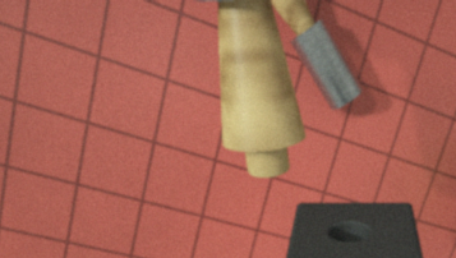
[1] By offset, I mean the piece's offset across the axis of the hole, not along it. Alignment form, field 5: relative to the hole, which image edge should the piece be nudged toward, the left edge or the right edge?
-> Right edge

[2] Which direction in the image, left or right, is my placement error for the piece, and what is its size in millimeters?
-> Left, 13 mm

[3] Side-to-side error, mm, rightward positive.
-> -13 mm

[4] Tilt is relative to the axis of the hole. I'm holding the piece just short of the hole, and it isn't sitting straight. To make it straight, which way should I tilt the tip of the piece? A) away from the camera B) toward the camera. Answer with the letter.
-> A

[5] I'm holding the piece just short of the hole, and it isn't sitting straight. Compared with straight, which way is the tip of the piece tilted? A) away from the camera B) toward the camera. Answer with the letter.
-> B

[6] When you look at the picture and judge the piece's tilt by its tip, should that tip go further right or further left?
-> The tip should go further left.

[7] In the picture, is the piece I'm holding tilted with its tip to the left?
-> No

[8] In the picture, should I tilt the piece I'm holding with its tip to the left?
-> Yes

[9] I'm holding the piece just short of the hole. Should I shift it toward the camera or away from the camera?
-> I should shift it toward the camera.

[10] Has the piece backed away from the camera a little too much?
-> Yes

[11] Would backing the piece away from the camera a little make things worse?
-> Yes
